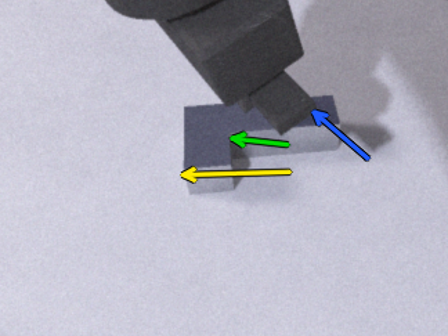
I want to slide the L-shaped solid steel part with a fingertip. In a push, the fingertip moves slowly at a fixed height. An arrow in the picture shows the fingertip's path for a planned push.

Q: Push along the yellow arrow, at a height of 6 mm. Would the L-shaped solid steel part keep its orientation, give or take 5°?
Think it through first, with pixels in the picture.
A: The push goes from [289, 171] to [183, 174].
In the picture, it goes mostly left.
The center of mass is at [251, 135]. Projected to the push's height, it's at [251, 142].
The push's line passes below the center of mass.
Pushing left, below the center of mass, turns it clockwise.
Answer: No.
